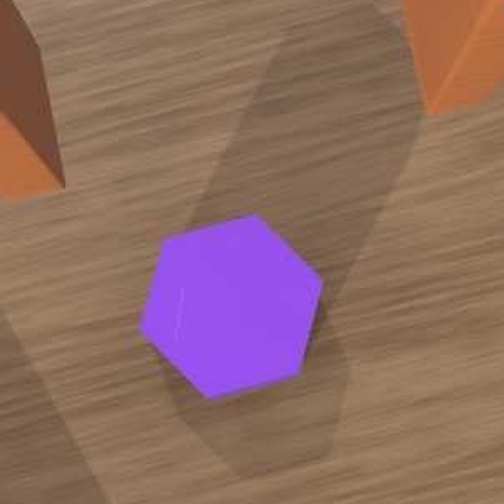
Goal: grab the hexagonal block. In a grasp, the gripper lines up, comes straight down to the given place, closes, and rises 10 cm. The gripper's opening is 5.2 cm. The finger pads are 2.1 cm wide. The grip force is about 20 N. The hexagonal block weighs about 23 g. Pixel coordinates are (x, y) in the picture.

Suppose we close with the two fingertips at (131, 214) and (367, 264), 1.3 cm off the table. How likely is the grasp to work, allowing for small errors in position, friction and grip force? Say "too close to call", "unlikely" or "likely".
too close to call
